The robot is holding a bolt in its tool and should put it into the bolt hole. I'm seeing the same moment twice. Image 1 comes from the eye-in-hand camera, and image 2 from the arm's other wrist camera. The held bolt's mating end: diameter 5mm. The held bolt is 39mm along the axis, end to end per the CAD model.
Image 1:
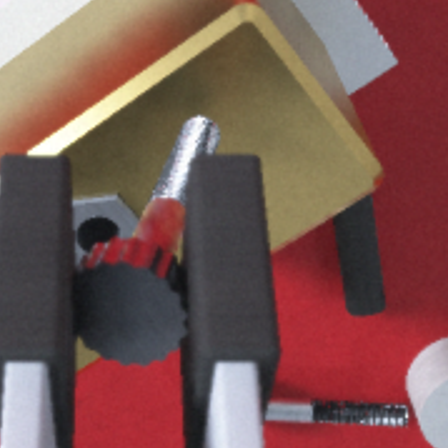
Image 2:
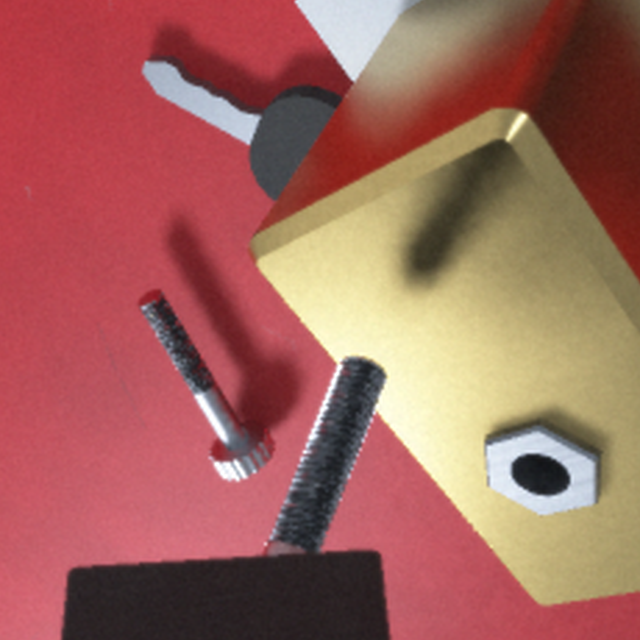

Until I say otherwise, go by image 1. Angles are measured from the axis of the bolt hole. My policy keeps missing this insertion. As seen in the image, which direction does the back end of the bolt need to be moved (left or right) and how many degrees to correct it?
Right, 14.7 degrees
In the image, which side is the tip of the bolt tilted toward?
Right
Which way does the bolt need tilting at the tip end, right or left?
Left
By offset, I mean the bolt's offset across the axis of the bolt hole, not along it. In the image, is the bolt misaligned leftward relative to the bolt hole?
No
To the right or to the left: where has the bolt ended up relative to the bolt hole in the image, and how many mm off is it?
To the right, 14.0 mm
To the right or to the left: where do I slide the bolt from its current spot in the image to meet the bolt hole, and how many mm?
To the left, 14.0 mm
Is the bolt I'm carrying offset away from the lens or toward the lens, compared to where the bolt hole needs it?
It's offset toward the lens.
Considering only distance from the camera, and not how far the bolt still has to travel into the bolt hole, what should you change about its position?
Move it farther from the camera
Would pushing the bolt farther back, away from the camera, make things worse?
No
